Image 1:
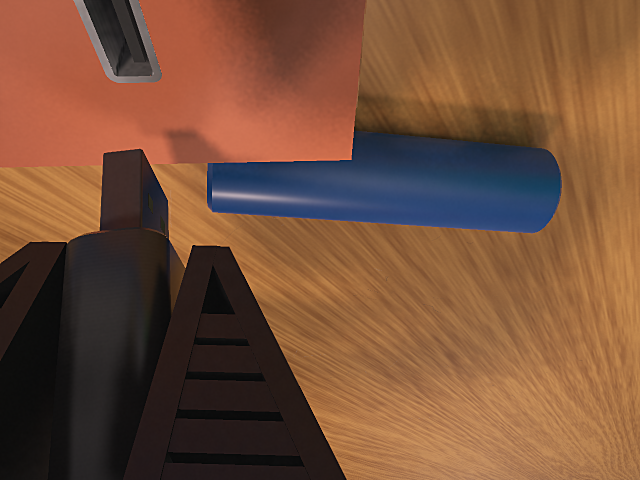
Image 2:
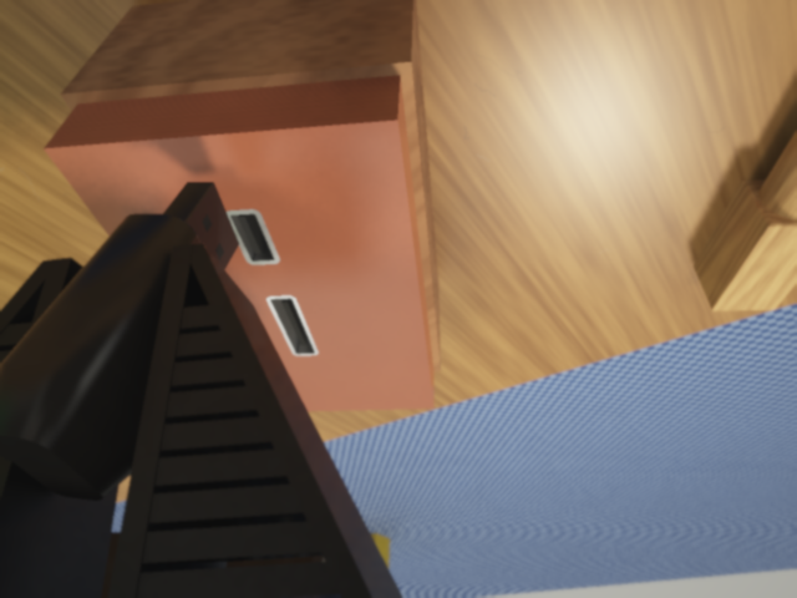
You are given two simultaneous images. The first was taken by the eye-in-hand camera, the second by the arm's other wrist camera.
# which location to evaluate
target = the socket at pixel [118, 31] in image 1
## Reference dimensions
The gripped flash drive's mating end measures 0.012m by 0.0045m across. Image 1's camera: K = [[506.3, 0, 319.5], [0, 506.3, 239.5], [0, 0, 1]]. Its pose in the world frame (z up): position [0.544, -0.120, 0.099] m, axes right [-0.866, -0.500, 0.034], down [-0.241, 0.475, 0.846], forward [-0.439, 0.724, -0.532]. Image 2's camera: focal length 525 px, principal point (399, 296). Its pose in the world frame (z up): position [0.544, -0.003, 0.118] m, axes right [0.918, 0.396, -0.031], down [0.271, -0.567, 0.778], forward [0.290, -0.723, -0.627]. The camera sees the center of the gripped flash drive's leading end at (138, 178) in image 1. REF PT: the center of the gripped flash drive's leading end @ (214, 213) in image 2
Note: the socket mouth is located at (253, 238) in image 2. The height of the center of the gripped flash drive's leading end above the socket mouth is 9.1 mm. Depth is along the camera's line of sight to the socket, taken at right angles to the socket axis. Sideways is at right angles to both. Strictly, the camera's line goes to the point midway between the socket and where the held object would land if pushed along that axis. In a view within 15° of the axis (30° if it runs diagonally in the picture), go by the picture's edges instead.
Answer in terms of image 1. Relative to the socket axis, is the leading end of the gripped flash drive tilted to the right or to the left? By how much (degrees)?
Left, 9°
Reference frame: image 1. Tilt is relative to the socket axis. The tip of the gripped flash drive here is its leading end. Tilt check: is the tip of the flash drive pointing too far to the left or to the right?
left
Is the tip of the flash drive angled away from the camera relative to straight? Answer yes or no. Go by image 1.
no
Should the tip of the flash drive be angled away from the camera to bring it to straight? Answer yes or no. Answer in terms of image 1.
yes
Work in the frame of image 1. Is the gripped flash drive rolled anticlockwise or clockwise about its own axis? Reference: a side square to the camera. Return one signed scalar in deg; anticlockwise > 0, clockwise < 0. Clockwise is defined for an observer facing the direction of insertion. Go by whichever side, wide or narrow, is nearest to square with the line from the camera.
17
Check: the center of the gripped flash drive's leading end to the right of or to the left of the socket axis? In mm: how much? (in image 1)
Right, 5.8 mm
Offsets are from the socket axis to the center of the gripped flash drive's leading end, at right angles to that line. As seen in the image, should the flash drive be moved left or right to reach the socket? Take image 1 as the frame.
Left
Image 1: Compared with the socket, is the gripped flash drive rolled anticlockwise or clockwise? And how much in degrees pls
0°
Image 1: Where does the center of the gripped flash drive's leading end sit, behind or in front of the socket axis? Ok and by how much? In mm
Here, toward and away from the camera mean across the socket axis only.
Behind, 13.2 mm
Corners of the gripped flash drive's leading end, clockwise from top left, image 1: (102, 151), (142, 146), (168, 200), (135, 204)
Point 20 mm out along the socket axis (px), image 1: (78, 170)
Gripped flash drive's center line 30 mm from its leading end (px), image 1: (135, 428)
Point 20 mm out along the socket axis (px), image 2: (228, 325)
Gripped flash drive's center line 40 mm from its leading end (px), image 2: (60, 448)
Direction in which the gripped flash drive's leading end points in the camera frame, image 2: [0.16, -0.71, 0.69]
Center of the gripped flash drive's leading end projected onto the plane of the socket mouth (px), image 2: (228, 176)
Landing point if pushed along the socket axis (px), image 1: (148, 125)
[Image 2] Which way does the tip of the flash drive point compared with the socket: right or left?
Right
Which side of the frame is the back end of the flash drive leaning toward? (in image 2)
Left
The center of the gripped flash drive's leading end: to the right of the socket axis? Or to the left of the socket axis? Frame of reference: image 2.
Left
